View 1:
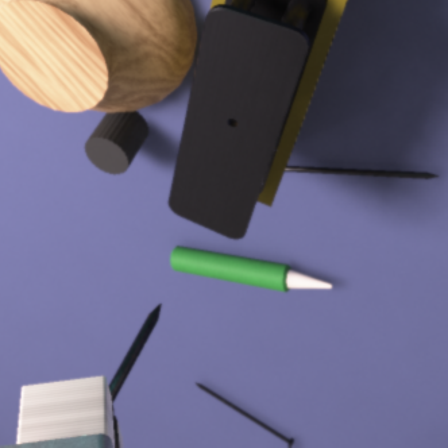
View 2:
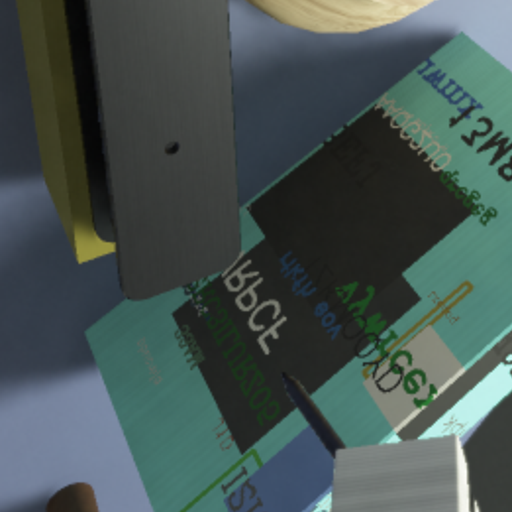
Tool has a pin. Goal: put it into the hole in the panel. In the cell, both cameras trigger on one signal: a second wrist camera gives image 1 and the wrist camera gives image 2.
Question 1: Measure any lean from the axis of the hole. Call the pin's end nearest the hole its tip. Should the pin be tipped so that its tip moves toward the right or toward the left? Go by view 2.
Its tip should move toward the right.
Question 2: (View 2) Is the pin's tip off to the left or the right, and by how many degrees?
The left, 4°
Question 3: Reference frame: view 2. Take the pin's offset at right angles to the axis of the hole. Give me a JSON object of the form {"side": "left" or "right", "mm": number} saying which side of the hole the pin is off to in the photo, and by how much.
{"side": "left", "mm": 2.9}
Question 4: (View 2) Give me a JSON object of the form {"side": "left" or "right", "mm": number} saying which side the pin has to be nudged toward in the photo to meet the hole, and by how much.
{"side": "right", "mm": 2.9}
